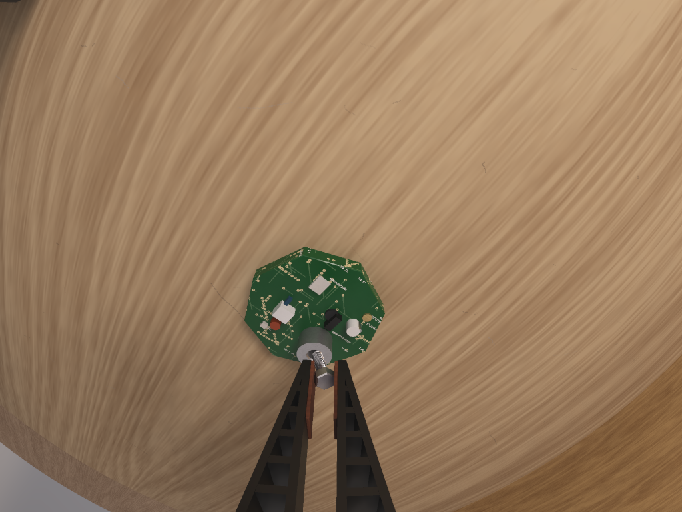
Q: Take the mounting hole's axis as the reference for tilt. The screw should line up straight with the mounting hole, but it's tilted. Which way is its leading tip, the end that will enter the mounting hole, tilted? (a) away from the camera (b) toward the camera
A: a
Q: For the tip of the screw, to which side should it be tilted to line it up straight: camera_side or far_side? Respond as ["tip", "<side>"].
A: ["tip", "camera_side"]
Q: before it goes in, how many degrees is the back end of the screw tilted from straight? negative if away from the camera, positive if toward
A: +12.3°
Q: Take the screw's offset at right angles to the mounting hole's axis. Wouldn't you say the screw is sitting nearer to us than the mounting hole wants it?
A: Yes
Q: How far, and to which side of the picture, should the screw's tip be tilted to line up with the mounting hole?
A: 12.3° to the right
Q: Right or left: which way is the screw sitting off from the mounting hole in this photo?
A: right
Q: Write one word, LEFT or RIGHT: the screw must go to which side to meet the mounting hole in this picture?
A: LEFT
